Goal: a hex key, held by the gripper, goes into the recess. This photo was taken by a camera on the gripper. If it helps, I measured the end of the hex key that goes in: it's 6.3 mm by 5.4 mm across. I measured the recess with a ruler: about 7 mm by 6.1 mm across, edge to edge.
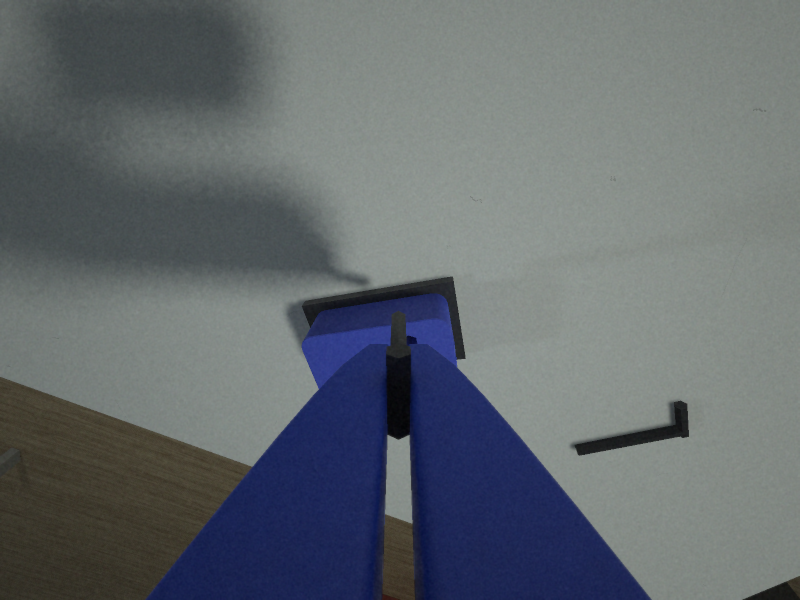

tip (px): (398, 317)
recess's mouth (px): (409, 342)
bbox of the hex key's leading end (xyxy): [391, 310, 405, 323]
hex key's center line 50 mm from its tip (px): (398, 401)
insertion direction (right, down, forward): [0.07, -0.47, 0.88]
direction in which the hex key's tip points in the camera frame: [0.00, -0.39, 0.92]
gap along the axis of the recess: 2 mm
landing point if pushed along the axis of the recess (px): (398, 314)

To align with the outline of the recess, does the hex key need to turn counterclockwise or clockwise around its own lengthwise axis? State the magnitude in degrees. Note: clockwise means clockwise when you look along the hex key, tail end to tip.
counterclockwise, 12°

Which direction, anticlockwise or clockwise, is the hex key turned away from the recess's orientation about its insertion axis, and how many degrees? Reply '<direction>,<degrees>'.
clockwise,12

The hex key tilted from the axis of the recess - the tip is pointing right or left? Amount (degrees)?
left, 4°

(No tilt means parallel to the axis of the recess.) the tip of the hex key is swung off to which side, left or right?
left

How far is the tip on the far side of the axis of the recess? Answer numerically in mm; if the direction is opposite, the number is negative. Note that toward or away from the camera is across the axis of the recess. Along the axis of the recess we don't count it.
-13

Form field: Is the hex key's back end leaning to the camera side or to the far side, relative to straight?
The back end leans 5° to the camera side.
